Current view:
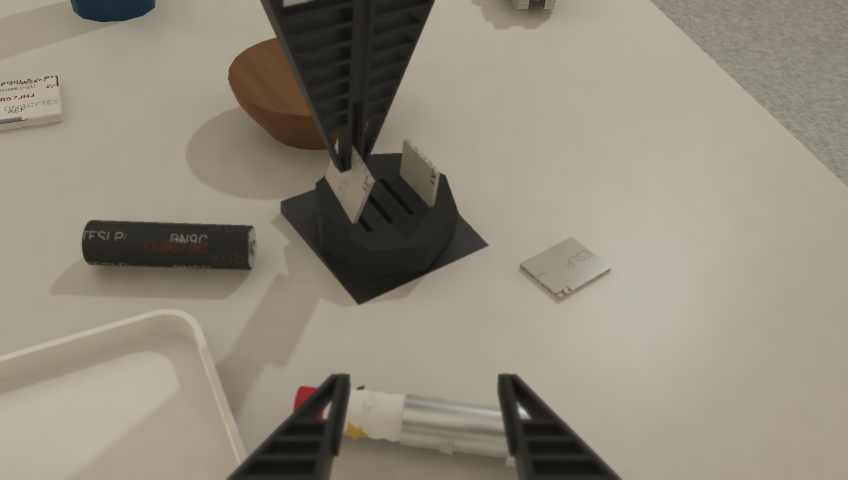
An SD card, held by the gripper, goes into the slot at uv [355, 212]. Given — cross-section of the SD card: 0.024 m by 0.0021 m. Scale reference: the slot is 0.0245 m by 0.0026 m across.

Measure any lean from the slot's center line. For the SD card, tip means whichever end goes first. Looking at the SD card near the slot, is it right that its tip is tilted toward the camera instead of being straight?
No
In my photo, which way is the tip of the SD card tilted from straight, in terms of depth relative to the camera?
Away from the camera
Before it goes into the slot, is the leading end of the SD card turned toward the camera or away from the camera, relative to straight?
away
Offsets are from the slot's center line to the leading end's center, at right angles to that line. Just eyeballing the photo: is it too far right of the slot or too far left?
It's too far left.
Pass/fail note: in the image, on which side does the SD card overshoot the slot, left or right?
Left
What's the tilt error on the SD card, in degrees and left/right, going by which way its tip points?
10° left
